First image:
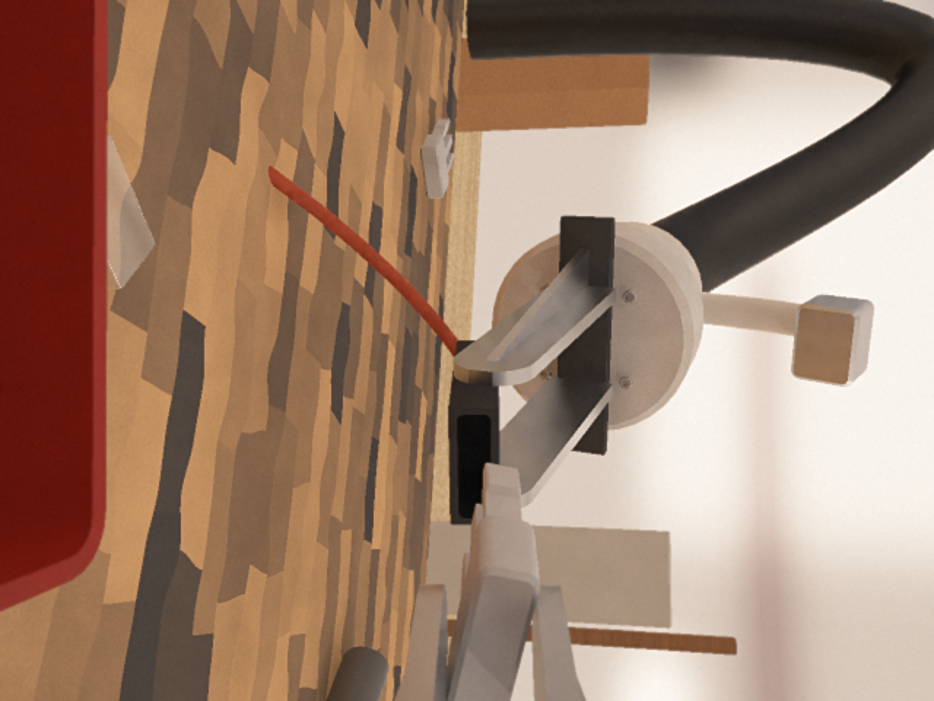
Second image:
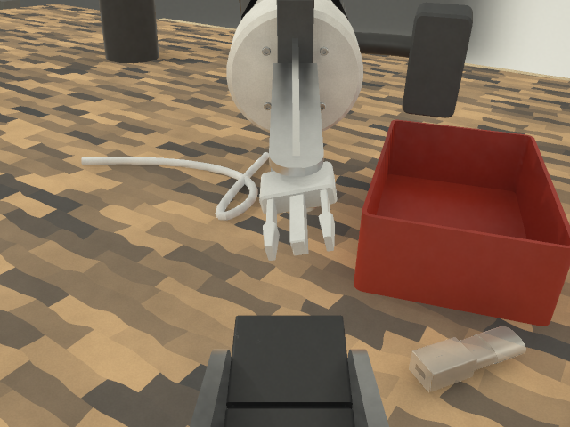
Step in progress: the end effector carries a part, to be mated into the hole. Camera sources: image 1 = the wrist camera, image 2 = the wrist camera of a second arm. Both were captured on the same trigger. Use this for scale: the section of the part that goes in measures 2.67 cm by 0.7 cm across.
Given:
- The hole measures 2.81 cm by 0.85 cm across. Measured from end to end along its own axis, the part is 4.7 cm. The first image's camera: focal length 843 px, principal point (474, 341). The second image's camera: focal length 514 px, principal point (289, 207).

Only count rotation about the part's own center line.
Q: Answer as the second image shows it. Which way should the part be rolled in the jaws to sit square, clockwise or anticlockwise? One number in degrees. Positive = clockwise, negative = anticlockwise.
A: 12

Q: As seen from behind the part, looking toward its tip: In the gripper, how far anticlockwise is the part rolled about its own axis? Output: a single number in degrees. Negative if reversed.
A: -12
